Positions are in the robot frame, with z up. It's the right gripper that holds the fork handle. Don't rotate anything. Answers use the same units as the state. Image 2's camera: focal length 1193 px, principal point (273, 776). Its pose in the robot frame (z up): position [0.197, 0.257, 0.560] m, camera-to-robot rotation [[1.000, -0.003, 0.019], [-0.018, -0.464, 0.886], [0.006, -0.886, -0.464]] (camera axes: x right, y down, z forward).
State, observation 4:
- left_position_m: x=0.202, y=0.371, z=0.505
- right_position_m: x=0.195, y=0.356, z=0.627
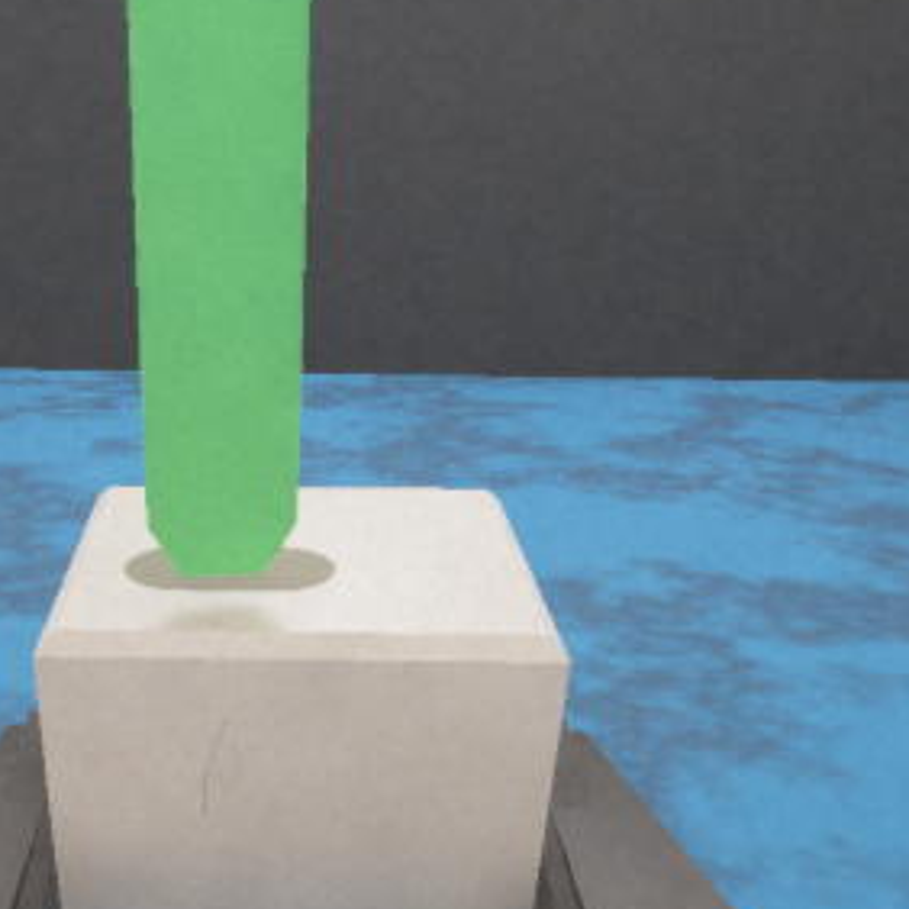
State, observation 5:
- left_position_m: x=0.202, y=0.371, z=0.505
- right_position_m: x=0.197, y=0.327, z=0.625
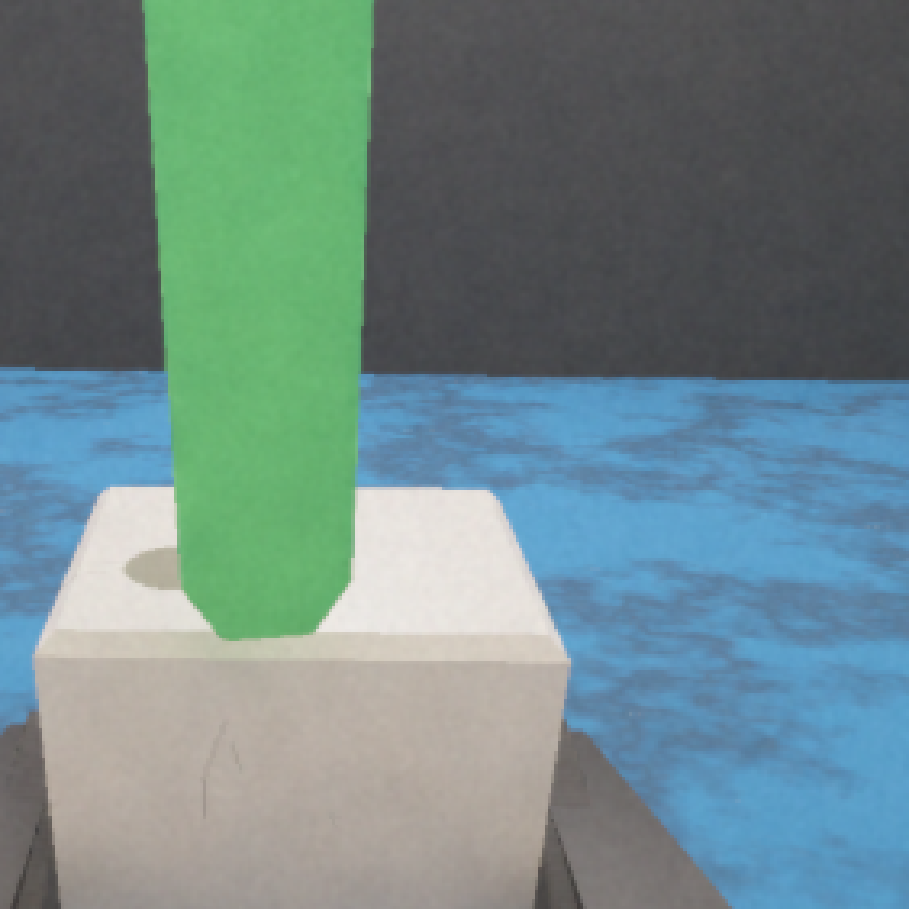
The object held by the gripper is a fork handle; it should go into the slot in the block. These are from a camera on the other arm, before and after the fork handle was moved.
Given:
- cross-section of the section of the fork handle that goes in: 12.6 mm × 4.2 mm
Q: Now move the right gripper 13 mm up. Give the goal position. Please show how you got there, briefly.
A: Now at x=0.197, y=0.327, z=0.625
Move by x=0.000, y=0.000, z=0.013
x: 0.197 + 0.000 = 0.197
y: 0.327 + 0.000 = 0.327
z: 0.625 + 0.013 = 0.638
Answer: x=0.197, y=0.327, z=0.638

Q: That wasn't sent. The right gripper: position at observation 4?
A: x=0.195, y=0.356, z=0.627
